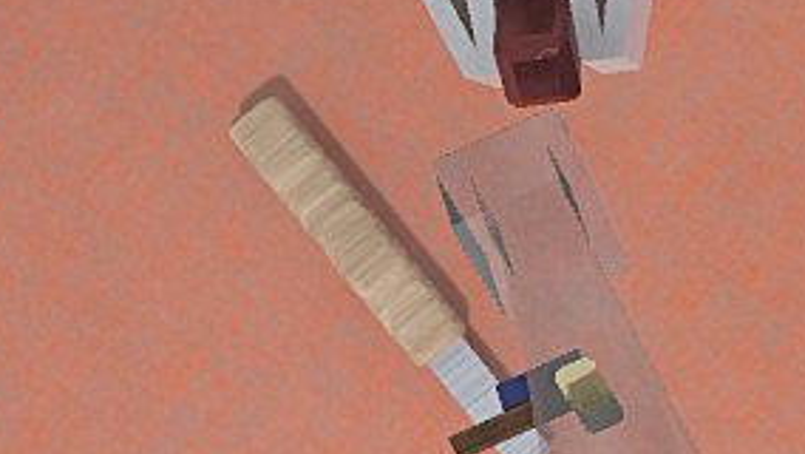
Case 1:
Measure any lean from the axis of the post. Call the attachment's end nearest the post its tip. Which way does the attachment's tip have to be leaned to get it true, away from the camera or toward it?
Away
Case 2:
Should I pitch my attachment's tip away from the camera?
Yes.
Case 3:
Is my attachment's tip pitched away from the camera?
No.
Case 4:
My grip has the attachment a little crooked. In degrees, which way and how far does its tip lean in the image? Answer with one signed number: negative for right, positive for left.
14°
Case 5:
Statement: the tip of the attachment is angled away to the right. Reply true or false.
false
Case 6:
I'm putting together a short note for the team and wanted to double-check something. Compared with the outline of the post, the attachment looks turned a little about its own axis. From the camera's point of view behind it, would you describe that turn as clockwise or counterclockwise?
Counterclockwise
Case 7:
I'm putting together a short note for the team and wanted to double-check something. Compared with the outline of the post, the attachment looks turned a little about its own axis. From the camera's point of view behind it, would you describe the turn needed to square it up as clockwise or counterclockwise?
Clockwise
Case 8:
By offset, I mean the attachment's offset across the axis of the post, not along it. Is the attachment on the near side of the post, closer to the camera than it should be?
No
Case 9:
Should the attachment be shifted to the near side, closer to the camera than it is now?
Yes
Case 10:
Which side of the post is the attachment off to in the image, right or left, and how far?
Left, 1 mm
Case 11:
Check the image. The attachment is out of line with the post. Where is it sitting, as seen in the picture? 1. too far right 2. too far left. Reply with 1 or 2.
2
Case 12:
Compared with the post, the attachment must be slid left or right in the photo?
Right
